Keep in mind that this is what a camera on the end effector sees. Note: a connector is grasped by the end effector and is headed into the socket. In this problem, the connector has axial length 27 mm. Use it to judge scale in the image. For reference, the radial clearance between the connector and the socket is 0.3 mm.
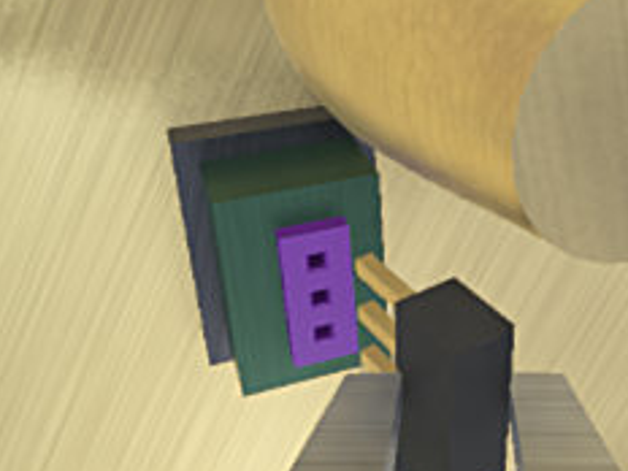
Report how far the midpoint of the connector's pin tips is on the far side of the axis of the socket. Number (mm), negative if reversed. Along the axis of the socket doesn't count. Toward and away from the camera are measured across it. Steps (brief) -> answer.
Leading end at (366, 309), socket at (321, 298)
Gap along the axis ≈ 33.7 mm
Pushed straight in, it lands at (310, 206)
Its miss has a component of 87.3 px nearer to the camera
Scale that way ≈ 4.64 px/mm
Offset = 87.3 / 4.64 = 18.8 mm
Answer: -18.8
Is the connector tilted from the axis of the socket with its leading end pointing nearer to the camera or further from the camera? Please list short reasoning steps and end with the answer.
If it were straight, the connector would be seen about 38° from end-on
It's seen about 46° from end-on
Its tail end leans 46 - 38 = 8° further from the camera, so its leading end points nearer to the camera
Answer: Nearer
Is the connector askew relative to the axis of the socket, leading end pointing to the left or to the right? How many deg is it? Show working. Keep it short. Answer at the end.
Leading end at (366, 309)
20 mm back along its center line: (449, 390)
If it were straight, that would be at (413, 398)
The difference has a component of 36.4 px to the right
At about 8.18 px/mm, that's 36.4 / 8.18 = 4.4 mm
Its tail end leans asin(4.4 / 20) = 13° that way, so its leading end points to the left
Answer: Left, 13°
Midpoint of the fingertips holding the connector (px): (454, 386)
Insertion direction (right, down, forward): [-0.38, -0.41, 0.83]
